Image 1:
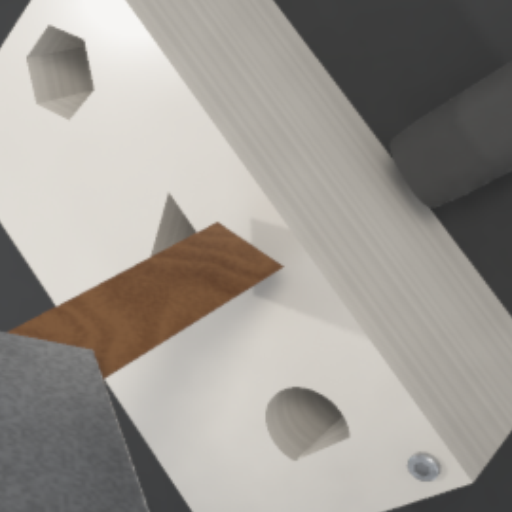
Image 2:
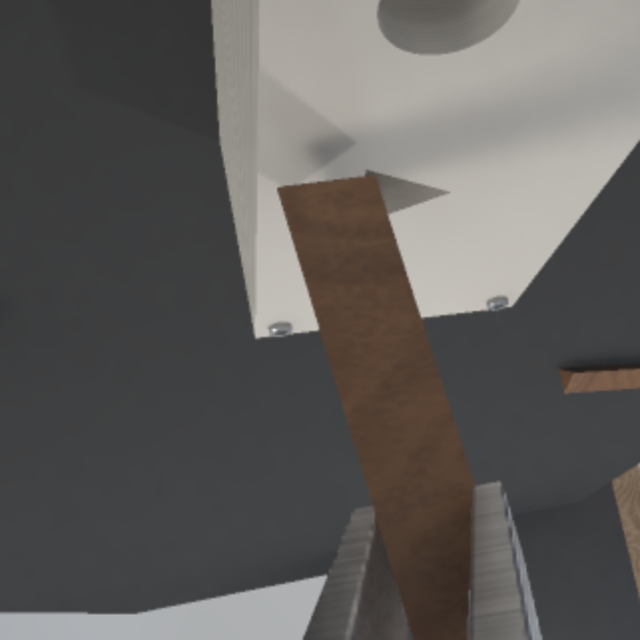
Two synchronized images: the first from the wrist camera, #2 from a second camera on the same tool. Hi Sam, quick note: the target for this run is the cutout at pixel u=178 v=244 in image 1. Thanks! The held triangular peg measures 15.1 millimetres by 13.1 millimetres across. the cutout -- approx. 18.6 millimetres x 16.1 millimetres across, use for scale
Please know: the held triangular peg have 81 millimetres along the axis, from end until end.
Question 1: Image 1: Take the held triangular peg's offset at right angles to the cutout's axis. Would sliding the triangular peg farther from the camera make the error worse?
No

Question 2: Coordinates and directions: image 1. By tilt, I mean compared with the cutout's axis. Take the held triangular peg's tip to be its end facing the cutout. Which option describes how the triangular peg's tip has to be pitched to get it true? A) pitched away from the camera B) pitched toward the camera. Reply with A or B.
A

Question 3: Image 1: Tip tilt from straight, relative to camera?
6° toward the camera.

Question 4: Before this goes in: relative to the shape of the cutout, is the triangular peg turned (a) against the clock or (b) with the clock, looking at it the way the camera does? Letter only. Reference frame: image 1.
a

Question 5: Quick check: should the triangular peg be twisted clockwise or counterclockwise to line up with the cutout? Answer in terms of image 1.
clockwise

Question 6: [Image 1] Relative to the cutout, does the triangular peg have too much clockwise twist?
No.

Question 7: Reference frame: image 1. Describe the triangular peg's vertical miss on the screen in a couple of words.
Too far down
